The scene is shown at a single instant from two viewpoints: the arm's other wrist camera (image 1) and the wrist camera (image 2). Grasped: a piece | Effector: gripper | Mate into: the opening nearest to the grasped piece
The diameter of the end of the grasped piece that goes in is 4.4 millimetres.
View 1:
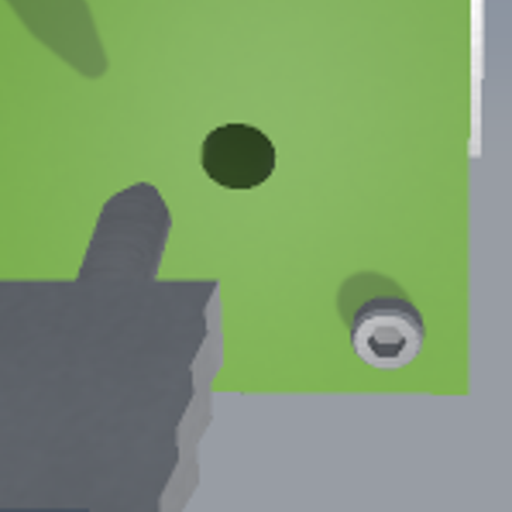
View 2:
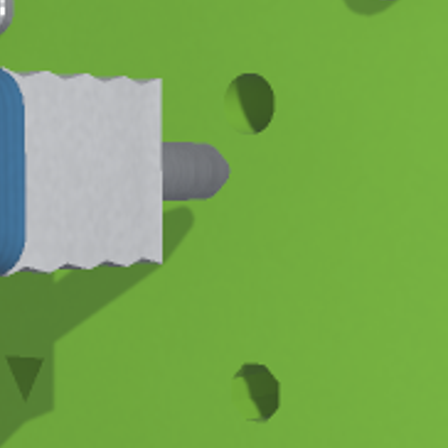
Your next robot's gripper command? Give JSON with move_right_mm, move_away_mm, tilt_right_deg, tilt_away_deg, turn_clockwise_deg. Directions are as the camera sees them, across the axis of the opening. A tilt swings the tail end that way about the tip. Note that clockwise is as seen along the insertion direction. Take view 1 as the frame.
{"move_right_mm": 5.0, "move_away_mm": -1.6, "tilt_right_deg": -1, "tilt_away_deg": -1, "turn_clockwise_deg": 0}
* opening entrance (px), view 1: [237, 156]
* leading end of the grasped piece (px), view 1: [143, 197]
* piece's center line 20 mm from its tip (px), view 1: [59, 454]
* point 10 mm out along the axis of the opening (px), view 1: [211, 256]
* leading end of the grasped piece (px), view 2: [218, 171]
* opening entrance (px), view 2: [249, 104]
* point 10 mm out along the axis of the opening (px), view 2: [171, 101]
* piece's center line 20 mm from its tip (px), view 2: [47, 172]
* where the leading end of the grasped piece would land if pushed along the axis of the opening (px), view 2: [250, 170]
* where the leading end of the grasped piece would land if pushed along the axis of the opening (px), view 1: [157, 156]
